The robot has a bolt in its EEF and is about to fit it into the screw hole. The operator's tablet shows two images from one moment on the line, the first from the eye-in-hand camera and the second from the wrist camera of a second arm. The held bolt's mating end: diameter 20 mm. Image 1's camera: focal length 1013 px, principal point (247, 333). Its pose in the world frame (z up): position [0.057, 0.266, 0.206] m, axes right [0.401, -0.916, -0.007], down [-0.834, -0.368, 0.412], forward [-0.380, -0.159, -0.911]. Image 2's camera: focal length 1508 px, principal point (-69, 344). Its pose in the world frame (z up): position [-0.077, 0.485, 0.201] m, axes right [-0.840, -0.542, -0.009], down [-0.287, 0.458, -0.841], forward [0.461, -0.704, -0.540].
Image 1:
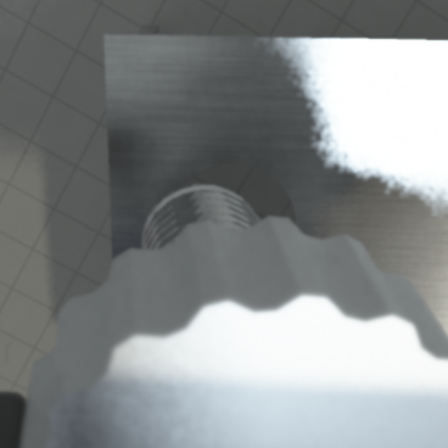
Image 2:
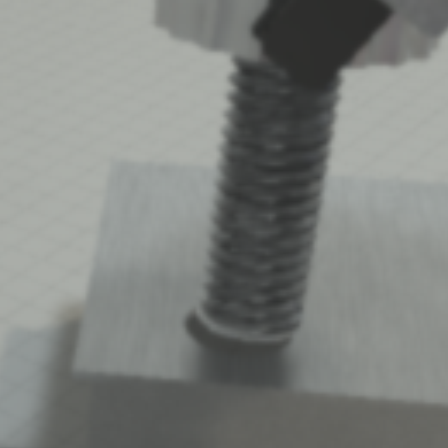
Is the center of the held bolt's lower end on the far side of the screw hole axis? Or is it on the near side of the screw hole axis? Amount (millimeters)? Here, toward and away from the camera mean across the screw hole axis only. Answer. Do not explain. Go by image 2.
4.8 mm to the near side

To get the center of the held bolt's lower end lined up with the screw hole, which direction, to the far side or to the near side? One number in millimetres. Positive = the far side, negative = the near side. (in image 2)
4.8

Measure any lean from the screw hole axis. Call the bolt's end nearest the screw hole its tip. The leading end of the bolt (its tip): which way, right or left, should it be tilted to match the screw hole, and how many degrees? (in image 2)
Right, 2°

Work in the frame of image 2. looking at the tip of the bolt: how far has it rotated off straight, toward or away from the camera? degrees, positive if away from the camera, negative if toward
-8°

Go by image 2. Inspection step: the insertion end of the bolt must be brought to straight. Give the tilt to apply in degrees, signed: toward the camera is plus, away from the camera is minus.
-8°
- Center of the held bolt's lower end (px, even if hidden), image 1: (202, 240)
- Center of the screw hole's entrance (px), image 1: (233, 225)
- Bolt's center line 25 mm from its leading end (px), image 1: (217, 306)
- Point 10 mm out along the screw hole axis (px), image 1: (231, 245)
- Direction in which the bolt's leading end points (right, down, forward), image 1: [-0.12, -0.44, 0.89]
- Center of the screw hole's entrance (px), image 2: (238, 327)
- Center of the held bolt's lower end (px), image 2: (247, 321)
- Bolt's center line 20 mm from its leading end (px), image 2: (263, 221)
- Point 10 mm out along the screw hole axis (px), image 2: (244, 282)
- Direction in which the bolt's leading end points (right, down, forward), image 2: [-0.05, 0.90, 0.43]
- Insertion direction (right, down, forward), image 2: [0.01, 0.84, 0.54]
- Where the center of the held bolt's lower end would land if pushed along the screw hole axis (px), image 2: (245, 341)
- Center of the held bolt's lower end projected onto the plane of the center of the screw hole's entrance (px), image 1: (203, 231)
